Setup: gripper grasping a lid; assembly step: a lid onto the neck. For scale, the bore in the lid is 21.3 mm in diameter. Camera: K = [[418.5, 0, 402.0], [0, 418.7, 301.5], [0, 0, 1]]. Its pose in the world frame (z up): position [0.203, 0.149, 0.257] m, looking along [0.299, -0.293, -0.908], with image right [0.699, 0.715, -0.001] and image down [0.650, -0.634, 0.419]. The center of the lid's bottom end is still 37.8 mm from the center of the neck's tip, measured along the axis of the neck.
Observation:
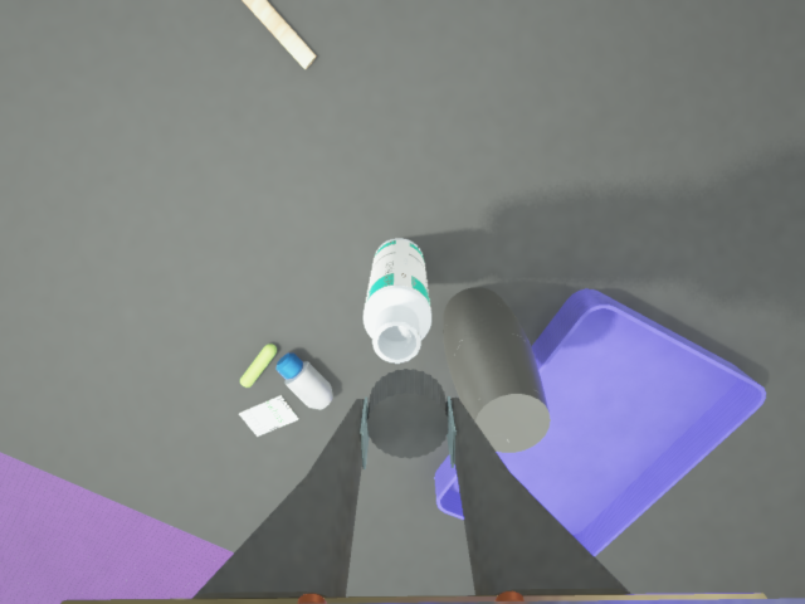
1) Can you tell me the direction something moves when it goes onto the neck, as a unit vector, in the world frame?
[0.00, 0.00, -1.00]

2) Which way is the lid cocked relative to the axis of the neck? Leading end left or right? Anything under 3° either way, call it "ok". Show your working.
Leading end at [407, 400]
10 mm back along its center line: [407, 420]
If it were straight, that would be at [407, 420]
The difference has a component of 0.0 px right
At about 3.11 px/mm, that's 0.0 / 3.11 = 0.0 mm
Its back end leans asin(0.0 / 10) = 0° that way
=> ok

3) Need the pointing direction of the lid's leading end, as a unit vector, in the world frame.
[0.01, -0.01, -1.00]

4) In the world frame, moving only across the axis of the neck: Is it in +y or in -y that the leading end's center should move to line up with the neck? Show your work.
Move right ≈ -4.1 mm, along [0.70, 0.71, 0.00]
Move away from the camera ≈ -0.7 mm, along [0.71, -0.70, 0.00]
y: -4.1 × 0.71 + -0.7 × -0.7 = -2.4 mm
=> -y

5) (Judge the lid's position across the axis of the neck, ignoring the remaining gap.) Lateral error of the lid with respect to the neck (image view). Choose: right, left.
Right

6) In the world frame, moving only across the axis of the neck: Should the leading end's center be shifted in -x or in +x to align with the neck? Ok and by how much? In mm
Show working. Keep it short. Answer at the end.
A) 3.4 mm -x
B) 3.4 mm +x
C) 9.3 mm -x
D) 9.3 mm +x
Move right ≈ -4.1 mm, along [0.70, 0.71, 0.00]
Move away from the camera ≈ -0.7 mm, along [0.71, -0.70, 0.00]
x: -4.1 × 0.7 + -0.7 × 0.71 = -3.4 mm
=> A

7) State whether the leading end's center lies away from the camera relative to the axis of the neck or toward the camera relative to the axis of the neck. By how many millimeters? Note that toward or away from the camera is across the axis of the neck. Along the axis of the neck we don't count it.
0.7 mm away

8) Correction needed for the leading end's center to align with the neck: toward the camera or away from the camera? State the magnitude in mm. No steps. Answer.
0.7 mm toward

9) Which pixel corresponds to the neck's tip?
[396, 343]

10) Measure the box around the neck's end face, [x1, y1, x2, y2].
[374, 322, 419, 362]

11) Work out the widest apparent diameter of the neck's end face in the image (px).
46

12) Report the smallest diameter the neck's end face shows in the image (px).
40

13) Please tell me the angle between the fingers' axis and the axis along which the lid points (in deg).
0

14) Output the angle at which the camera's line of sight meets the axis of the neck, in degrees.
30

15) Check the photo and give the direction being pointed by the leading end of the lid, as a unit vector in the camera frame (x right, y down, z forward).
[0.00, -0.41, 0.91]

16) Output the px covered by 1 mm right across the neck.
2.4

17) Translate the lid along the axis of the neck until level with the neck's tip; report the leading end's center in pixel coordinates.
[406, 344]

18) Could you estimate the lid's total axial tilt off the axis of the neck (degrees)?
1
